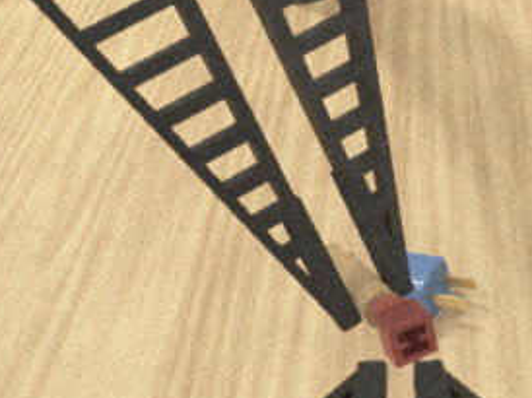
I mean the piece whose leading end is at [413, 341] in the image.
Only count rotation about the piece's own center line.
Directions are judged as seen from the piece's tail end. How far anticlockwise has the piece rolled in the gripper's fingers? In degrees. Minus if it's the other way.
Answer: +9

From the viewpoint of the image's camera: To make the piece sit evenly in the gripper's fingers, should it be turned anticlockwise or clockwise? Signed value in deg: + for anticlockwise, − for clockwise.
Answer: +9
